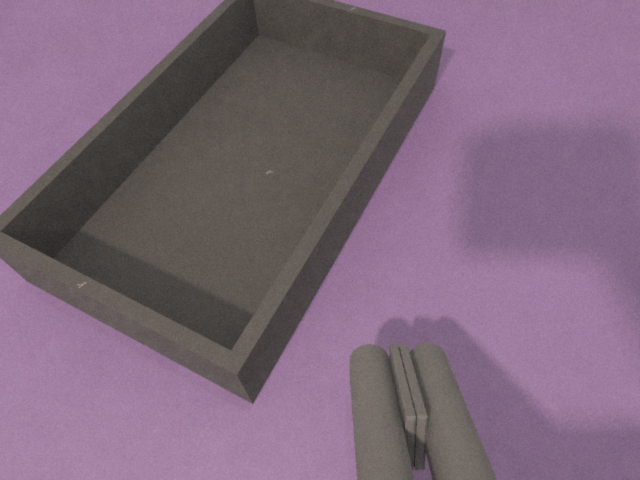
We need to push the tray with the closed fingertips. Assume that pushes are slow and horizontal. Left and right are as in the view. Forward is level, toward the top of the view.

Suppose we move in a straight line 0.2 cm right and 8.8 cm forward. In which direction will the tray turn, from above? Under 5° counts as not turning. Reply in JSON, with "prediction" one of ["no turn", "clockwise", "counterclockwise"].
{"prediction": "counterclockwise"}
